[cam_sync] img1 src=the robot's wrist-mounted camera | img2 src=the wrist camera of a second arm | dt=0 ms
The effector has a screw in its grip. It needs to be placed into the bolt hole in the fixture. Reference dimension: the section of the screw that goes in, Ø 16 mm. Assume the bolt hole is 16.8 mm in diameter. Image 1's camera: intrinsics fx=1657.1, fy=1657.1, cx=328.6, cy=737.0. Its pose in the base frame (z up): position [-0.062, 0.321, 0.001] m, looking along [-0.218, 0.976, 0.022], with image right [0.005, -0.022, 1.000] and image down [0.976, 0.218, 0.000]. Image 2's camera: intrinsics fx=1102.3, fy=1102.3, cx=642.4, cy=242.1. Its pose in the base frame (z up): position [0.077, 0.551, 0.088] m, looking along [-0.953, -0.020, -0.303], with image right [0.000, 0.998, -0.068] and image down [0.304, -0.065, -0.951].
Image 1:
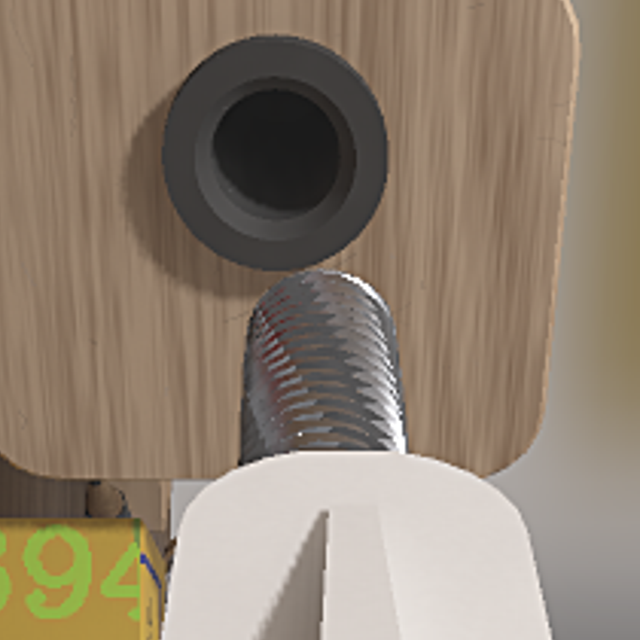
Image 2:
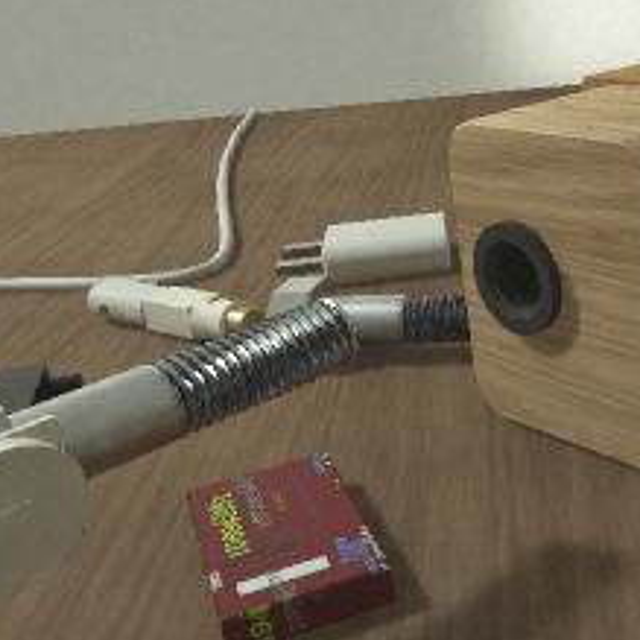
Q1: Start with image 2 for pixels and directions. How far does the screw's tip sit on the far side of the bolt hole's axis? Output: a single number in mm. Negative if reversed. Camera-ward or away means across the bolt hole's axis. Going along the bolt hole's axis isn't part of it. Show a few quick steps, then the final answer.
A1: Image 2: tip at (335, 331), bolt hole at (511, 280)
Image 1: tip at (320, 337), bolt hole at (275, 161)
Let g be the gap along the axis, d the offset away from image 2's camera, and s the offset downward in image 2
s ≈ -3.7 mm
In image 2 it looks 38.4 mm out along the axis: 0.79 g + 0.61 d + 0.01 s = 38.4
In image 1 it looks 17.2 mm out along the axis: 0.29 g - 0.86 d + 0.41 s = 17.2
Solving: g = 51.9 mm, d = -4.3 mm
Answer: -4.3
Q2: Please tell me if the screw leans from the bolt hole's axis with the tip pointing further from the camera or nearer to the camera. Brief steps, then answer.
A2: If it were straight, the screw would be seen about 61° from end-on
It's seen about 59° from end-on
Its rear end leans 61 - 59 = 2° nearer to the camera, so its tip points further from the camera
Answer: further
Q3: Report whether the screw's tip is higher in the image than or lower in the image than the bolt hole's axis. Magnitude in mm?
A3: higher, 3.7 mm
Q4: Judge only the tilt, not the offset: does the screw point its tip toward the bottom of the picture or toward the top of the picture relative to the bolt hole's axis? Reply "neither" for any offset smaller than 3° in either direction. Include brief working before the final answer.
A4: Tip at (335, 331)
50 mm back along its center line: (104, 425)
If it were straight, that would be at (99, 422)
The difference has a component of 4.5 px toward the bottom of the picture
At about 5.55 px/mm, that's 4.5 / 5.55 = 0.8 mm
Its rear end leans asin(0.8 / 50) = 1° that way, so its tip points toward the top of the picture
Answer: neither
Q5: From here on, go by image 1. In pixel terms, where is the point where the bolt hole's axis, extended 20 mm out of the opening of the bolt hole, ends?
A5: (274, 213)
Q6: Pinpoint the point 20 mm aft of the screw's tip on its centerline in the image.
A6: (323, 429)
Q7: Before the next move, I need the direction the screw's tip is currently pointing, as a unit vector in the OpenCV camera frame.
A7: [-0.02, -0.62, 0.78]
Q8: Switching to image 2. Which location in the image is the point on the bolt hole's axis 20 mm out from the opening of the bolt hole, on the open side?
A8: (448, 305)
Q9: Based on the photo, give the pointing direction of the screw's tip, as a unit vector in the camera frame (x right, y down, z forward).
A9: [0.63, -0.28, 0.73]
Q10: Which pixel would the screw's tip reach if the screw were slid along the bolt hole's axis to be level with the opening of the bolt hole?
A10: (515, 262)
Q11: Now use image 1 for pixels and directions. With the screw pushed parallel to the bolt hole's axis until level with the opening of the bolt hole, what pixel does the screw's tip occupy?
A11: (314, 179)
